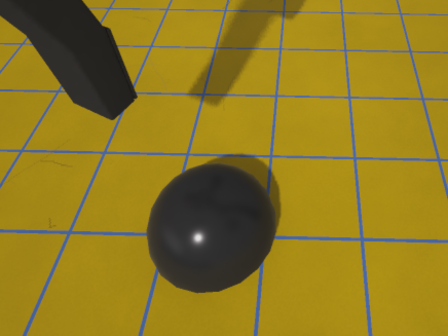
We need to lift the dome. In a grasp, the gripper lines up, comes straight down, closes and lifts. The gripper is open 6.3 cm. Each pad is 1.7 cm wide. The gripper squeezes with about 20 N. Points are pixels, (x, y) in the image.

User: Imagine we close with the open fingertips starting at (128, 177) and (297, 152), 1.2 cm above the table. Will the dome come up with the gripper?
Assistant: No.
